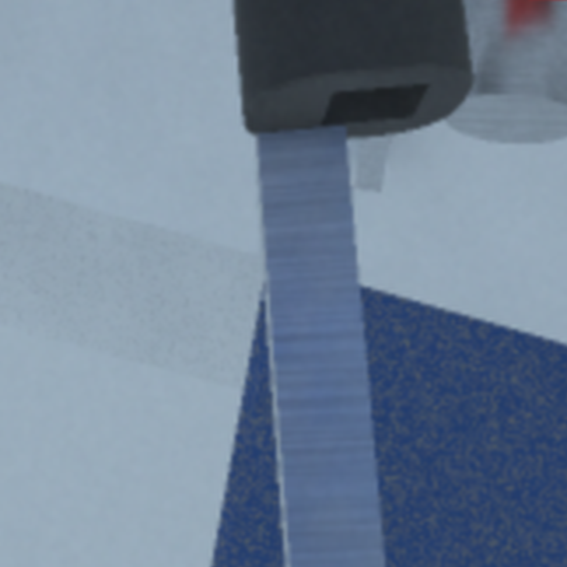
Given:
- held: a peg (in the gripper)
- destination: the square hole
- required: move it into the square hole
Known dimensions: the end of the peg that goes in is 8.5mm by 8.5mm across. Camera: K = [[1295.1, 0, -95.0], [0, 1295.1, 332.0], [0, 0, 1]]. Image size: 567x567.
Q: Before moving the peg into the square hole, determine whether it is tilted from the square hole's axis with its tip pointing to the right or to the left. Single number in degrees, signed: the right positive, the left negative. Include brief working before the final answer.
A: Tip at (298, 142)
30 mm back along its center line: (322, 435)
If it were straight, that would be at (326, 434)
The difference has a component of 4.2 px to the left
At about 10.73 px/mm, that's 4.2 / 10.73 = 0.4 mm
Its tail end leans asin(0.4 / 30) = 1° that way, so its tip points to the right
Answer: 1
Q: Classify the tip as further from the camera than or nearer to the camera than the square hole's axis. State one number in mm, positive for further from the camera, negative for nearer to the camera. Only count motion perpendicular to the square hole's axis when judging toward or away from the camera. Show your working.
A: Tip at (298, 142), square hole at (373, 105)
Gap along the axis ≈ 0.6 mm
Pushed straight in, it lands at (297, 137)
Its miss has a component of 21.3 px further from the camera
Scale that way ≈ 3.46 px/mm
Offset = 21.3 / 3.46 = 6.2 mm
Answer: 6.2
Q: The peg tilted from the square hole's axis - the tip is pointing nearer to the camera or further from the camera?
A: nearer
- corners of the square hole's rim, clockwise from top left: (332, 92), (430, 83), (412, 117), (320, 125)
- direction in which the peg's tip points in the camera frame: [-0.03, -0.98, 0.18]
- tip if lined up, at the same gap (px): (374, 110)
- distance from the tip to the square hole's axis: 9.6 mm
